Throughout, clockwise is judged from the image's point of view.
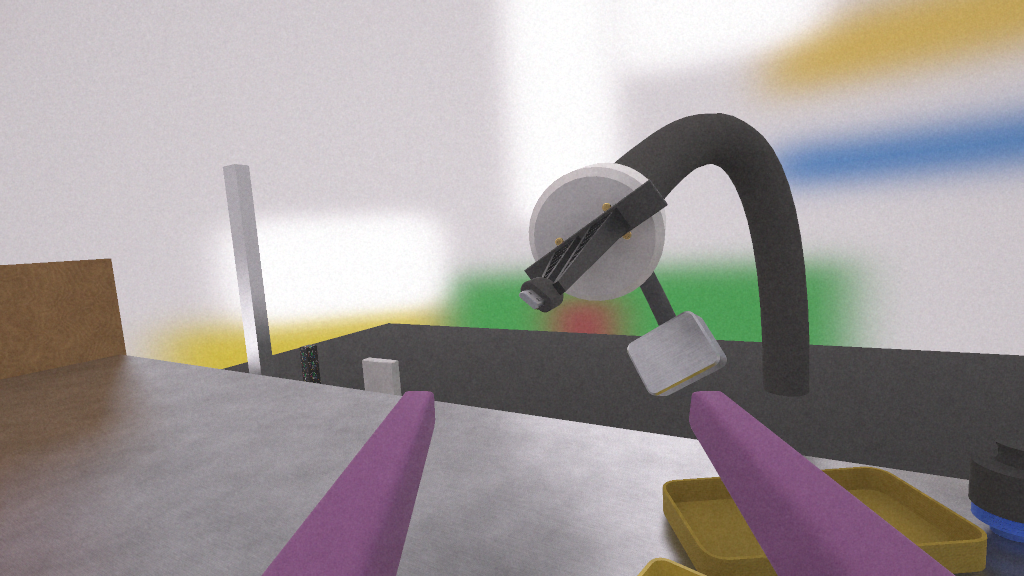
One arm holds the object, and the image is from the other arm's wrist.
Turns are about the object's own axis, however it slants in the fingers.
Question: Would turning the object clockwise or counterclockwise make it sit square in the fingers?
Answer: clockwise
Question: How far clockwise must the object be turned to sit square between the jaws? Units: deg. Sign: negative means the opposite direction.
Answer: 19
